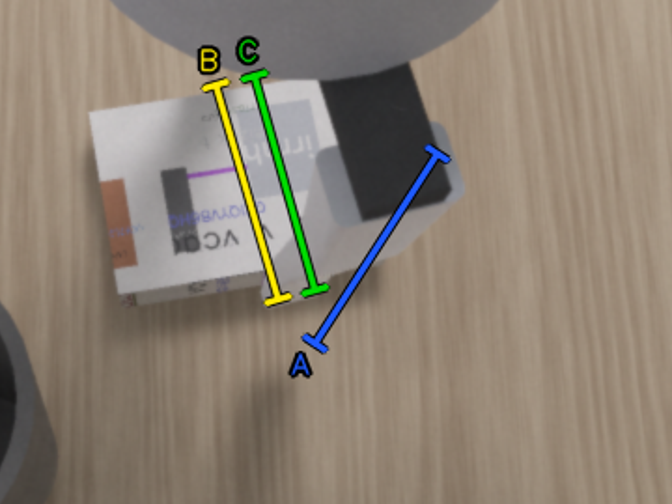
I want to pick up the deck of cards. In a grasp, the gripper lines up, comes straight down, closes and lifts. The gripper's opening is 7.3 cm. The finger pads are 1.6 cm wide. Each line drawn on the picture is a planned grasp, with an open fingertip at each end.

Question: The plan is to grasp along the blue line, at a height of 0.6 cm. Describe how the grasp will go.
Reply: It slips out as the fingers close.
